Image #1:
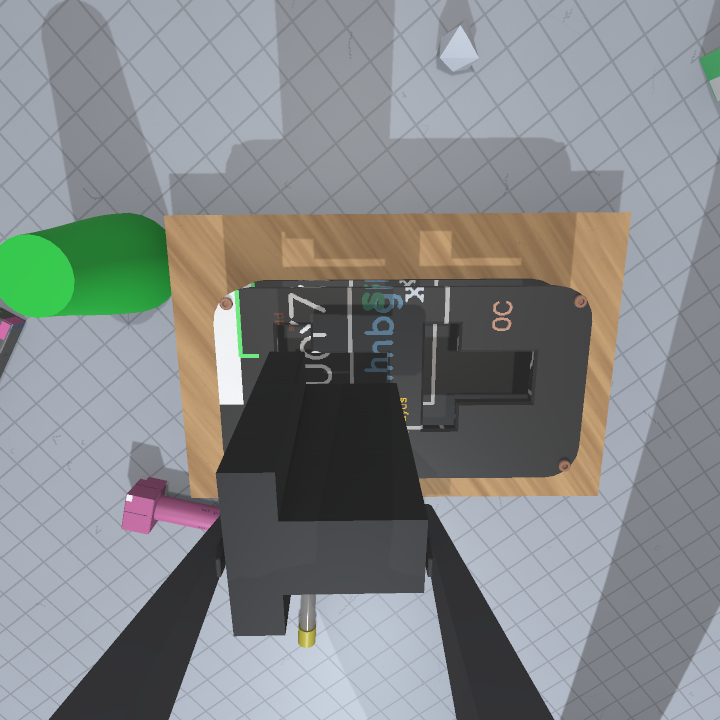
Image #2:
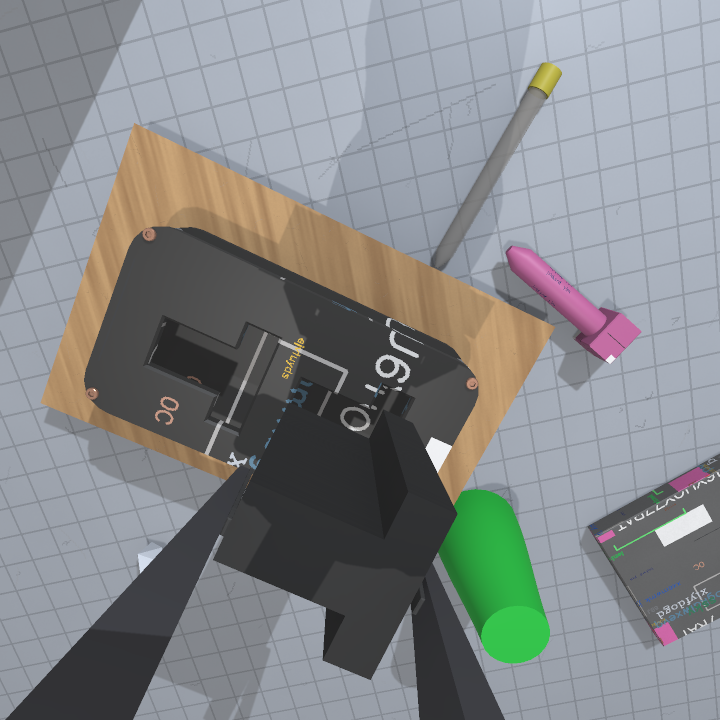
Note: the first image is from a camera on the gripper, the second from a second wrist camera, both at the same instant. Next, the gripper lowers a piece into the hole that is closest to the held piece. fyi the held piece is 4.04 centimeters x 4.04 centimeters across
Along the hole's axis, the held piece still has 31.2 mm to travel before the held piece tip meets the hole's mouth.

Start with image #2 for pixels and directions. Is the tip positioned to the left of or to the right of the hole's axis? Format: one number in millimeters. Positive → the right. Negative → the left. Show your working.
Tip at (332, 451), hole at (340, 423)
Gap along the axis ≈ 31.2 mm
Pushed straight in, it lands at (336, 418)
Its miss has a component of 4.2 px to the left
Scale that way ≈ 2.53 px/mm
Offset = 4.2 / 2.53 = 1.7 mm
=> -1.7

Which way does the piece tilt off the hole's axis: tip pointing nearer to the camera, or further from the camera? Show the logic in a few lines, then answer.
If it were straight, the piece would be seen about 24° from end-on
It's seen about 18° from end-on
Its rear end leans 24 - 18 = 6° nearer to the camera, so its tip points further from the camera
=> further

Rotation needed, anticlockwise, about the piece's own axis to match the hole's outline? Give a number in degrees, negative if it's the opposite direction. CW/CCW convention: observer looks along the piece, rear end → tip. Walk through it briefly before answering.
Across its tip, its midline runs from (277, 426) to (386, 475)
Matched to the hole, that would run from (277, 426) to (387, 475)
So it's rolled about 0°
=> 0

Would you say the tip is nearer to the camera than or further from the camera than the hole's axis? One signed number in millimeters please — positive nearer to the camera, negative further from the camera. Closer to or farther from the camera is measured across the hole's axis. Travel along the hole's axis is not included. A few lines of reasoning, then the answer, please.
Image #2: tip at (332, 451), hole at (340, 423)
Image #1: tip at (334, 409), hole at (332, 378)
Let g be the gap along the axis, d the offset away from image #2's camera, and s the offset to the right in image #2
s ≈ -1.7 mm
In image #2 it looks 9.4 mm out along the axis: 0.36 g + 0.93 d + 0.01 s = 9.4
In image #1 it looks 9.7 mm out along the axis: 0.28 g - 0.83 d + 0.48 s = 9.7
Solving: g = 31.5 mm, d = -2.1 mm
=> 2.1

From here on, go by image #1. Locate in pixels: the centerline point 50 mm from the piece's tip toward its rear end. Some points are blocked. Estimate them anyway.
(329, 500)

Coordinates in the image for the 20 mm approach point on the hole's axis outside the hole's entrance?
(329, 394)

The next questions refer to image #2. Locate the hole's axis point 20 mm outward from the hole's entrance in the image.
(338, 443)

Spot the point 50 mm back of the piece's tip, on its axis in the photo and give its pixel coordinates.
(327, 517)

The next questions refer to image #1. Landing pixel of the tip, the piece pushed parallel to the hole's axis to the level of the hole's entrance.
(338, 382)

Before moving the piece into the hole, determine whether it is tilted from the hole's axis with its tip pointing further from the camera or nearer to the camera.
nearer
